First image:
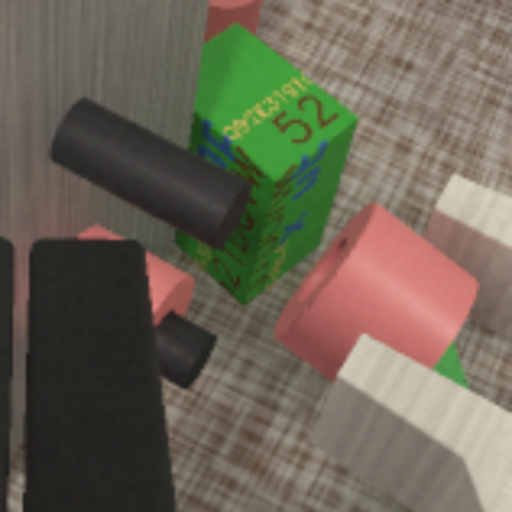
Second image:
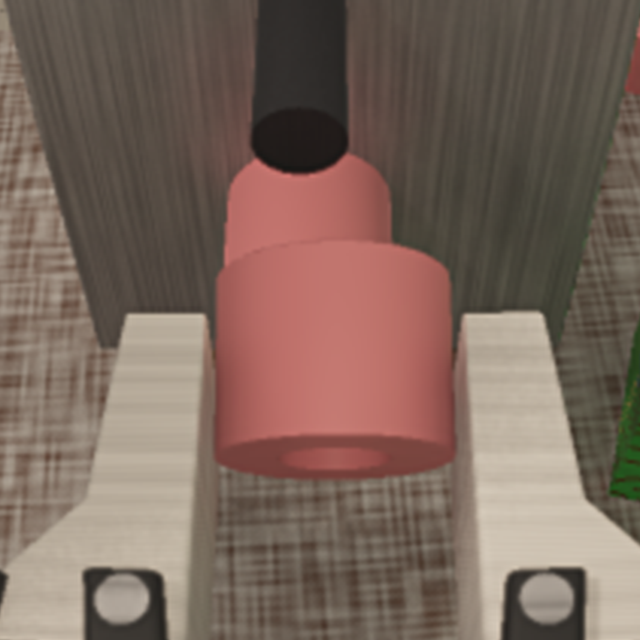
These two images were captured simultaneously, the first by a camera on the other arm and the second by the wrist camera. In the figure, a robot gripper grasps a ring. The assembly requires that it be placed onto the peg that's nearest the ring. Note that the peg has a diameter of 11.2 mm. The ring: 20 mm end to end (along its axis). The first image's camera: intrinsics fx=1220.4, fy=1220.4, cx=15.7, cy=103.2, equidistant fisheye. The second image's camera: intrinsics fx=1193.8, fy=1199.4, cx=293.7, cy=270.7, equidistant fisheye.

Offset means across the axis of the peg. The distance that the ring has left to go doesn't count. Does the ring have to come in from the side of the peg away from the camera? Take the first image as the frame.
Yes
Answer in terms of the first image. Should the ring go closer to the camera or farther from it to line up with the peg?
Closer
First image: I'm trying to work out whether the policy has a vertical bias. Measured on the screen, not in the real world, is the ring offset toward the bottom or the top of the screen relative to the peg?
Bottom
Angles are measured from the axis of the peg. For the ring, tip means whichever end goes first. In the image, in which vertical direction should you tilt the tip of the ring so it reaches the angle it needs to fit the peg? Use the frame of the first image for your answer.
Down
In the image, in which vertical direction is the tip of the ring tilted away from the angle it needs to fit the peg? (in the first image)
Up
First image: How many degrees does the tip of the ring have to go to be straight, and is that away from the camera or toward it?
14°, away from the camera
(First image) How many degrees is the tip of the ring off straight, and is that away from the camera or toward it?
14°, toward the camera
